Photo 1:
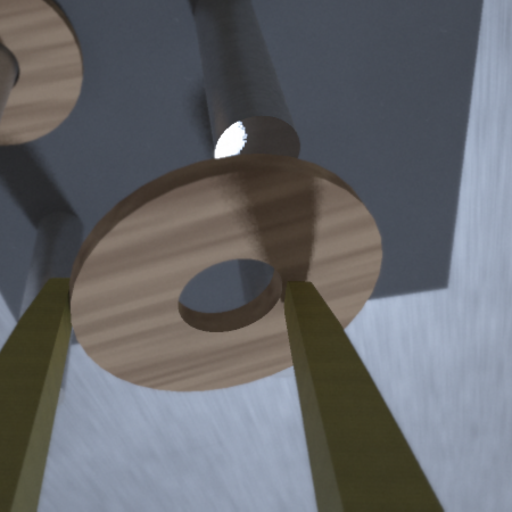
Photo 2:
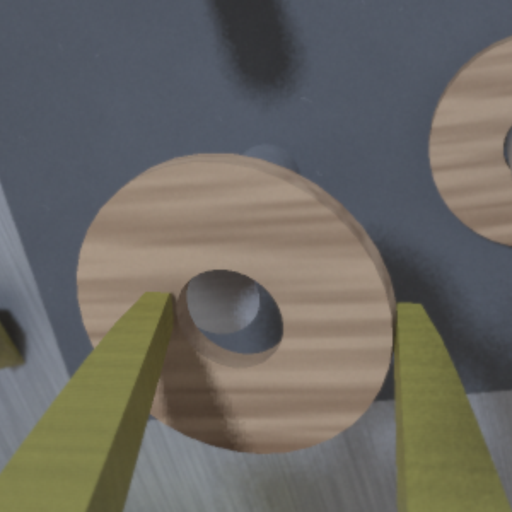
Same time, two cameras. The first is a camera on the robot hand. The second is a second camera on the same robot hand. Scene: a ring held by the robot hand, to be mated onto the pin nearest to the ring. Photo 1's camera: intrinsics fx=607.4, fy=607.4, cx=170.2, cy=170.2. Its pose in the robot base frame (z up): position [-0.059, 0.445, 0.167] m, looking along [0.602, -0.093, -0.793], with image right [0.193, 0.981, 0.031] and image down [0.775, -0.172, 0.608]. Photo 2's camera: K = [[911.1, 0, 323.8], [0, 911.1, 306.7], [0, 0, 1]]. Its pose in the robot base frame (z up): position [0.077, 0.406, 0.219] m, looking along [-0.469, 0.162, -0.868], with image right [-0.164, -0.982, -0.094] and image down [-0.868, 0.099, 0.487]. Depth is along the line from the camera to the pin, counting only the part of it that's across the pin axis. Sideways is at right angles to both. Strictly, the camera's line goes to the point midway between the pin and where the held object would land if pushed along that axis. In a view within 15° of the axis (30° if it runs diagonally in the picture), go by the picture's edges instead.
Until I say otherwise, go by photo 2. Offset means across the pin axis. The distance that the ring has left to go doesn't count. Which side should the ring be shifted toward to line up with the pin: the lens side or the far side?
the far side

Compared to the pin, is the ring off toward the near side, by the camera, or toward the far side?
Toward the near side, 12 mm.

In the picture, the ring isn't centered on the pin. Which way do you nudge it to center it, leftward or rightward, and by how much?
Leftward, 4 mm

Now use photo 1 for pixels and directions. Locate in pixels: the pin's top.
x=257, y=151

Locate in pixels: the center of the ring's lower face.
x=224, y=278

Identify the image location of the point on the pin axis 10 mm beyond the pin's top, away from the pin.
x=266, y=187

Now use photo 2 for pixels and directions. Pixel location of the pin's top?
x=217, y=297

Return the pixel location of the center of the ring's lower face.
x=238, y=307

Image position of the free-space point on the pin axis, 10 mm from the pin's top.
x=206, y=326

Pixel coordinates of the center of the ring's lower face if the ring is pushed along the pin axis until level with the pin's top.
x=259, y=249

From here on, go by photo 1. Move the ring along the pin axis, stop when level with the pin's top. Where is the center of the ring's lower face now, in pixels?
x=213, y=196

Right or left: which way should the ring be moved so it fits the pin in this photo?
right

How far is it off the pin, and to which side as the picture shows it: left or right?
9 mm to the left
